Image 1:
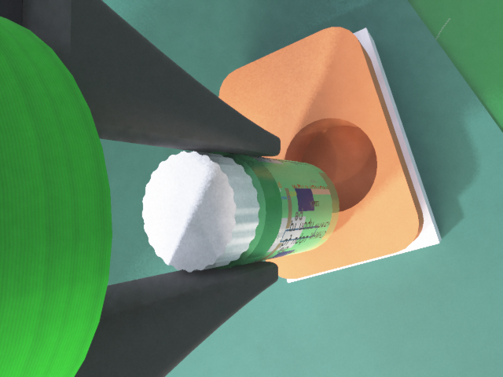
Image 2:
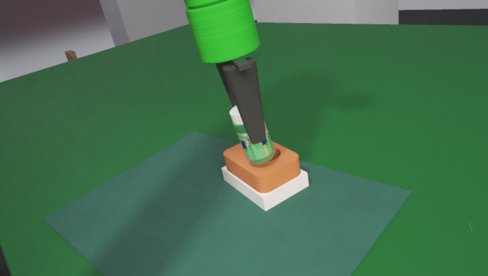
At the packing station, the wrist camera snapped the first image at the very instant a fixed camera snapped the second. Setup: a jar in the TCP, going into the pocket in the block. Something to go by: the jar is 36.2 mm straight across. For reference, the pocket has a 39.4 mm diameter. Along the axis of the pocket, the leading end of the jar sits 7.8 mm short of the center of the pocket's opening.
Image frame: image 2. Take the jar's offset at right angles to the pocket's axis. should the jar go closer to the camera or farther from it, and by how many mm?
farther from the camera, 19.0 mm
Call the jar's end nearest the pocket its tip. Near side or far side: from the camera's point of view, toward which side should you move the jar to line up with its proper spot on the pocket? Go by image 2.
Far side
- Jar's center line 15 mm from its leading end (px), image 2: (258, 147)
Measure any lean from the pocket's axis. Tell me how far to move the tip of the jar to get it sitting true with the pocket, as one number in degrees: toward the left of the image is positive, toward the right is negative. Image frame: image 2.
9°
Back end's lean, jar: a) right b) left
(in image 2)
b
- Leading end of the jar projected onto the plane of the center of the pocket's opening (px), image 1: (305, 206)
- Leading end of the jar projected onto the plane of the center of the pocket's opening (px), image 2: (262, 162)
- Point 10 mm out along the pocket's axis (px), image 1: (322, 164)
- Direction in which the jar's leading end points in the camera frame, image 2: [0.32, 0.82, 0.47]
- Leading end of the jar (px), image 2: (261, 157)
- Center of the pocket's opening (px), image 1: (328, 165)
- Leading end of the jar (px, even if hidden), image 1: (299, 206)
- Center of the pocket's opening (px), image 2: (265, 154)
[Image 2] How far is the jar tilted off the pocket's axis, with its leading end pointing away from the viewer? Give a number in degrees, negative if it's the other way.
+2
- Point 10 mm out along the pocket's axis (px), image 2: (264, 147)
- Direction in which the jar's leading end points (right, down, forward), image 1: [0.53, 0.01, 0.85]
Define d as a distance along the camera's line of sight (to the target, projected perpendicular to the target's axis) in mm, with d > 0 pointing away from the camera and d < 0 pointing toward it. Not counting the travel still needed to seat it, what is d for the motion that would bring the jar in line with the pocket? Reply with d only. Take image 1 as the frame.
-9.1
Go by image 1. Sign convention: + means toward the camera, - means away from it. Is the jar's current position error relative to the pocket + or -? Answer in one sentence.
The error is -.
